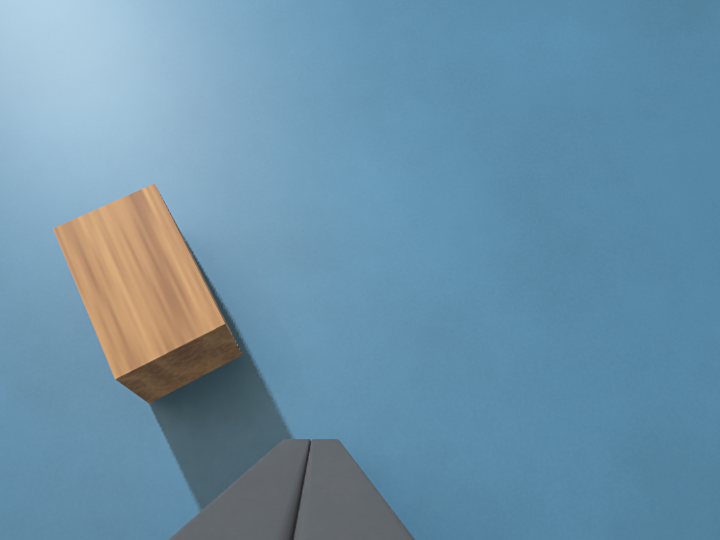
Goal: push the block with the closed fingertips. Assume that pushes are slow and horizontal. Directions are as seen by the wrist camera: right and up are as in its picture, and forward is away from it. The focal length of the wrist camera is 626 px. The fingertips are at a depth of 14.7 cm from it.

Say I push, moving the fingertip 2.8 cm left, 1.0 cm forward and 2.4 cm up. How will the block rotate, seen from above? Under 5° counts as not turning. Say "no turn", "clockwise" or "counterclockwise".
no turn

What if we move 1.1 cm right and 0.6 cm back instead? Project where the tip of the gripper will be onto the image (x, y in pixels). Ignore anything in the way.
(356, 453)

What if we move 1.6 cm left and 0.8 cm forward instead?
(248, 436)
